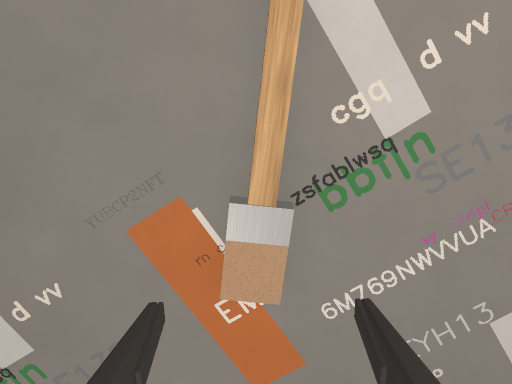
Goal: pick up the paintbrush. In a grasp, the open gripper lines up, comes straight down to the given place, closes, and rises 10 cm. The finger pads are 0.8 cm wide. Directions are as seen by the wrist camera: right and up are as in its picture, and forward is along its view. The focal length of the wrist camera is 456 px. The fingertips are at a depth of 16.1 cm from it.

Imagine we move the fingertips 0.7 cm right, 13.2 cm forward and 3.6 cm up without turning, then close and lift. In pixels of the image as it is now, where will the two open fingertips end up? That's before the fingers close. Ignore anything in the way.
(216, 200) and (320, 198)

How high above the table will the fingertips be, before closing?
0.5 cm

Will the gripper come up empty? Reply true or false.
false
